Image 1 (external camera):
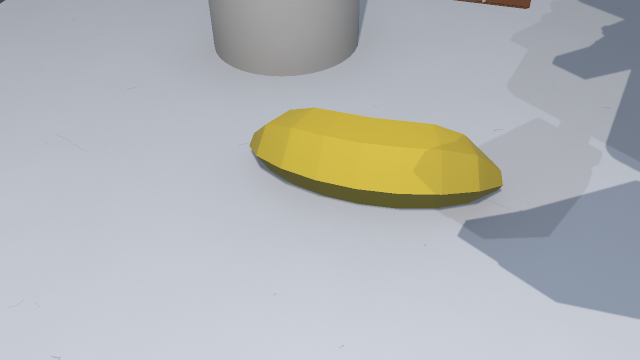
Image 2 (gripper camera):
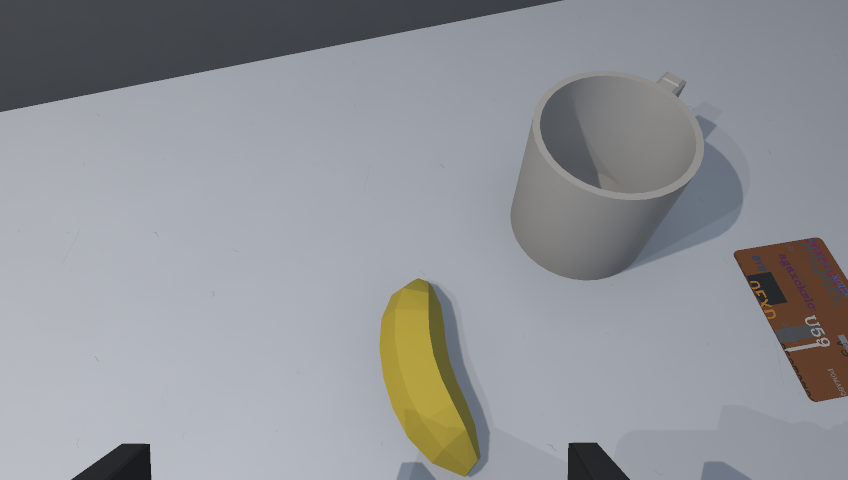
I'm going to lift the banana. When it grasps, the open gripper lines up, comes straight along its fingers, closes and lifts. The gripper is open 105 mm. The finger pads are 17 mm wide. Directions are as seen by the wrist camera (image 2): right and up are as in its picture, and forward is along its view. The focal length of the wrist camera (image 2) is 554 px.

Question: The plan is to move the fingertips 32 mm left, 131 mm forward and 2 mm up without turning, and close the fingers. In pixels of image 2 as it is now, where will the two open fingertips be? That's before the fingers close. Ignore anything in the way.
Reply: (217, 357) and (431, 357)

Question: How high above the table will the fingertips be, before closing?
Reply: 12 mm

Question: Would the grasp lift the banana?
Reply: No.
